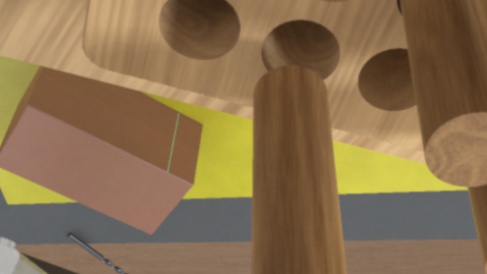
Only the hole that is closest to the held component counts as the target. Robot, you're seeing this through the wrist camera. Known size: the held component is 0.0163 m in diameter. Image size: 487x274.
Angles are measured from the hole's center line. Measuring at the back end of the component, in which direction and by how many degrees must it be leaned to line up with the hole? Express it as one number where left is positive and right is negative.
+3°
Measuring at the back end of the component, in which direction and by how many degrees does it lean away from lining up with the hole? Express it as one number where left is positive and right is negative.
-3°
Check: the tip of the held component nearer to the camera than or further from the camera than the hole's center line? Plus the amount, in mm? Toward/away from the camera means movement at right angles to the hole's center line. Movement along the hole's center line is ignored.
further, 4 mm
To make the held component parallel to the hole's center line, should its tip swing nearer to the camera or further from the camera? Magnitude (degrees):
nearer, 1 degree
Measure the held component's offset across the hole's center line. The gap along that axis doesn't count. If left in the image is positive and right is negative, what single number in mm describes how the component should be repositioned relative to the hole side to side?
-2 mm
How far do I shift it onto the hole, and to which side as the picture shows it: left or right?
2 mm to the right
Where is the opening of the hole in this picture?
[300, 54]
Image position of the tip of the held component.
[290, 96]
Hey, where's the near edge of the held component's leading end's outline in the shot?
[291, 65]
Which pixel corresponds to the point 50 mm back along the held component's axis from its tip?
[298, 269]
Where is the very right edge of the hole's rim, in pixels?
[340, 55]
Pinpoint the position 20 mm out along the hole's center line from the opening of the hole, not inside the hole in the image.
[300, 109]
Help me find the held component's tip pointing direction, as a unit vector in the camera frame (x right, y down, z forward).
[-0.04, -0.69, 0.72]
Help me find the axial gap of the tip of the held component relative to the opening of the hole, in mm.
10 mm
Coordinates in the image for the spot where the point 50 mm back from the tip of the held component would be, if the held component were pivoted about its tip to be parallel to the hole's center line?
[285, 273]
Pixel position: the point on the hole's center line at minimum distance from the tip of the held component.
[300, 81]
